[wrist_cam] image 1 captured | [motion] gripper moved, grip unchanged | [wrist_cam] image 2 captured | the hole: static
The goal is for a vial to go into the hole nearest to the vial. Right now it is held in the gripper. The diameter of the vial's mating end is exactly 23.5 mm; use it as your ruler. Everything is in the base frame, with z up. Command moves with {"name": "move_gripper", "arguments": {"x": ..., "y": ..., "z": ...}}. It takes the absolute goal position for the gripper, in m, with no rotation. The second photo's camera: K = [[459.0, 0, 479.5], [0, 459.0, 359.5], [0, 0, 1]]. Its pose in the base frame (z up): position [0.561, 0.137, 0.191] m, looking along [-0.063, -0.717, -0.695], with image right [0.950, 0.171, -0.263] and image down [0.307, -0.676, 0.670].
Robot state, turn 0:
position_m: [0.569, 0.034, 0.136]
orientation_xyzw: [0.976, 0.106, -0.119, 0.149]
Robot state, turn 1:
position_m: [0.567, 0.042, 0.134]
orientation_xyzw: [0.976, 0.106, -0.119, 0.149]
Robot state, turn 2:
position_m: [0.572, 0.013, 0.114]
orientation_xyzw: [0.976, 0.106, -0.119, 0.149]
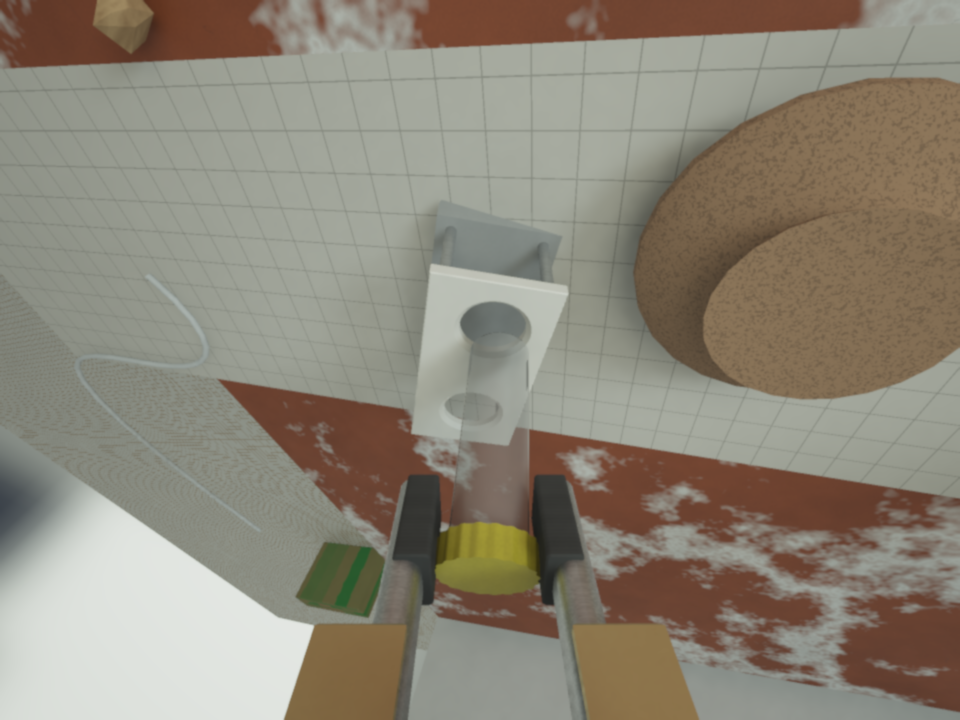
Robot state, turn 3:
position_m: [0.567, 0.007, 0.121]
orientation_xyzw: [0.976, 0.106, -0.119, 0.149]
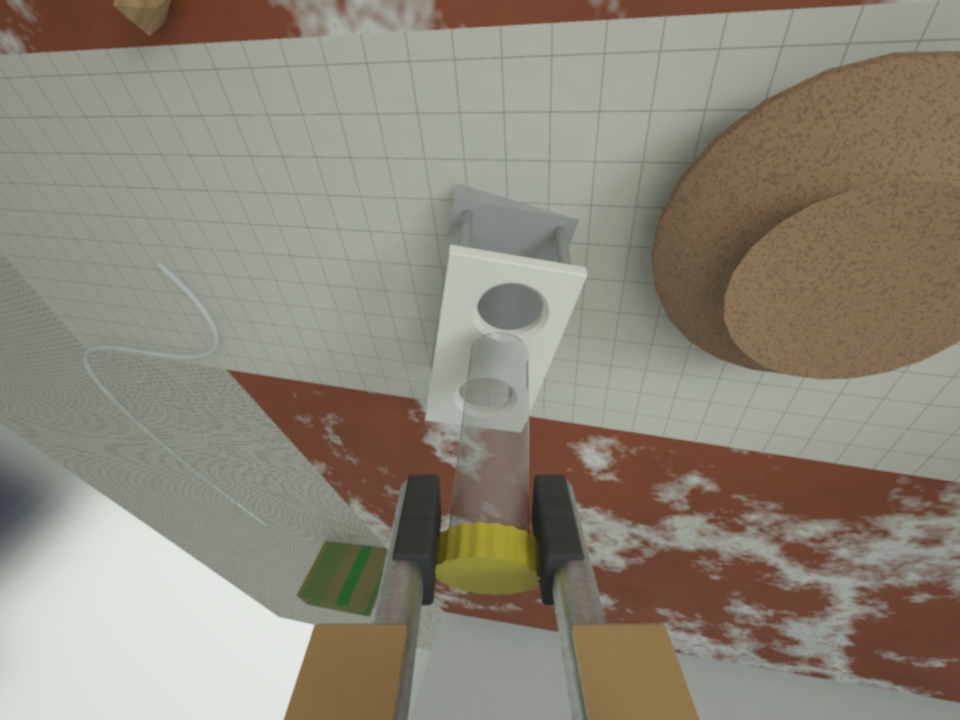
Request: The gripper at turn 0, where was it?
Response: [0.569, 0.034, 0.136]
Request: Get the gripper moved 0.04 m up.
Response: {"name": "move_gripper", "arguments": {"x": 0.567, "y": 0.007, "z": 0.161}}
